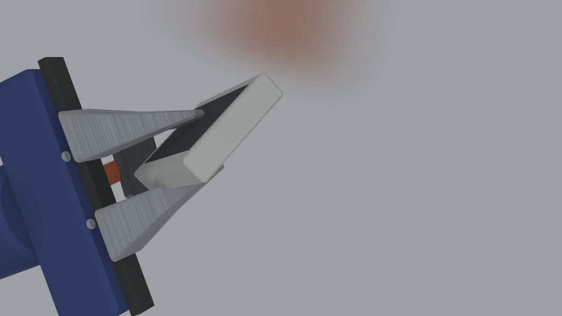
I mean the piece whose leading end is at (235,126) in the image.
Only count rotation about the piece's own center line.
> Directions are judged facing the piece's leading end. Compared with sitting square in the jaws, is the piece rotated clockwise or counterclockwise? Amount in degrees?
Counterclockwise, 28 degrees
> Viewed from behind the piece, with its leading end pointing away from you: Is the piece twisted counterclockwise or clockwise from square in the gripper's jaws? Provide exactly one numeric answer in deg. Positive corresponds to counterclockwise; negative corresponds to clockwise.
-28
